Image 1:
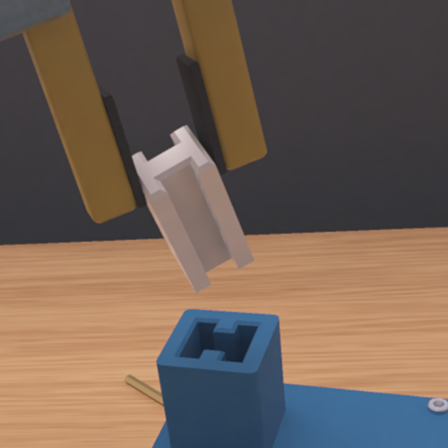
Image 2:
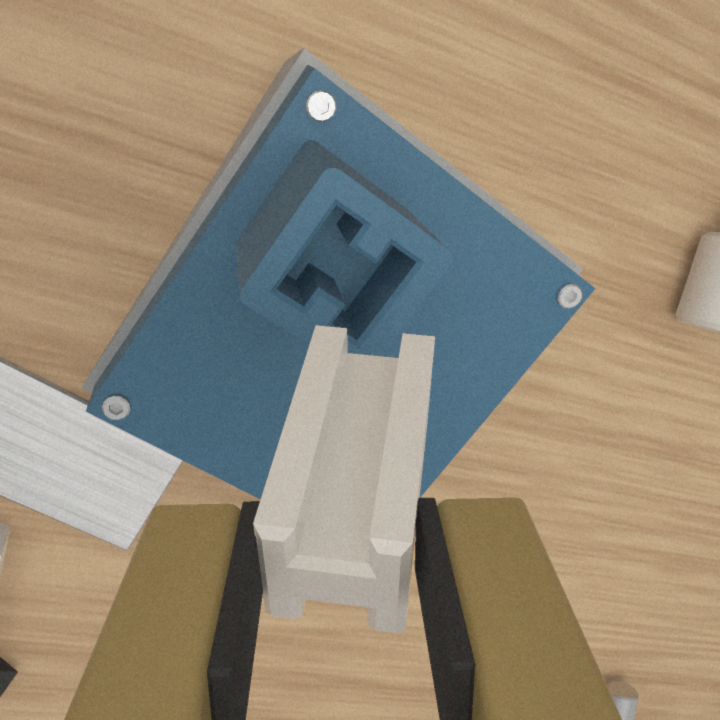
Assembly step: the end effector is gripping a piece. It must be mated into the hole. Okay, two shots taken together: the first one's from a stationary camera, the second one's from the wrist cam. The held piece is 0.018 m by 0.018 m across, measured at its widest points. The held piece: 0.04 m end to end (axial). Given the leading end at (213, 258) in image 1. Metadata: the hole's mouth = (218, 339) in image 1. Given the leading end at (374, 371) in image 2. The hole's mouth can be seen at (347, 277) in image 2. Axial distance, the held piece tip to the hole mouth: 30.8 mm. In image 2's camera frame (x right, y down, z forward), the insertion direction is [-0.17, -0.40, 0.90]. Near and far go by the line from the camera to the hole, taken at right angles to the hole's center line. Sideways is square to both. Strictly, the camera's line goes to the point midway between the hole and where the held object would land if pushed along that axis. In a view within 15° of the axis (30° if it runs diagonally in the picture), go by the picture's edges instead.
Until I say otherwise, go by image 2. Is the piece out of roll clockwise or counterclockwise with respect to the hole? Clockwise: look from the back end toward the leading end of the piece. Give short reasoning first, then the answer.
Across its leading end, its midline runs from (325, 366) to (424, 376)
Matched to the hole, that would run from (334, 344) to (412, 397)
So it's rolled about 37° counterclockwise
Answer: Counterclockwise
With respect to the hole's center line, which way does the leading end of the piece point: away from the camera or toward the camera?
Toward
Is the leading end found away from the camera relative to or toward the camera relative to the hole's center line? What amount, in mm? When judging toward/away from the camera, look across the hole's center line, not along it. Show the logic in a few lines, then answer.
Image 2: leading end at (374, 371), hole at (347, 277)
Image 1: leading end at (213, 258), hole at (218, 339)
Let g be the gap along the axis, d the offset away from image 2's camera, and s the offset to the right in image 2
s ≈ -2.9 mm
In image 2 it looks 15.2 mm out along the axis: 0.34 g + 0.94 d + 0.03 s = 15.2
In image 1 it looks 22.4 mm out along the axis: 0.83 g - 0.42 d + 0.36 s = 22.4
Solving: g = 30.8 mm, d = 5.1 mm
Answer: Away, 5.1 mm
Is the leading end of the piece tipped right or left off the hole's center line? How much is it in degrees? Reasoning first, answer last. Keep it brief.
Leading end at (374, 371)
30 mm back along its center line: (344, 523)
If it were straight, that would be at (420, 474)
The difference has a component of 91.8 px left
At about 8.0 px/mm, that's 91.8 / 8.0 = 11.5 mm
Its back end leans asin(11.5 / 30) = 23° that way, so its leading end points right
Answer: Right, 23°
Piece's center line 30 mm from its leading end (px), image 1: (179, 186)
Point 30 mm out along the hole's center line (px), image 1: (208, 252)
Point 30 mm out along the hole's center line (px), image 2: (377, 335)
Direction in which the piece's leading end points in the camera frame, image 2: [0.14, -0.63, 0.76]
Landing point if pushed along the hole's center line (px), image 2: (345, 305)
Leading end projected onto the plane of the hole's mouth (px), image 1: (223, 349)
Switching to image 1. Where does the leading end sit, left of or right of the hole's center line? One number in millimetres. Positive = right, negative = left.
+1.2
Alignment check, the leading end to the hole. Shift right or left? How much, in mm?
Left, 1.2 mm
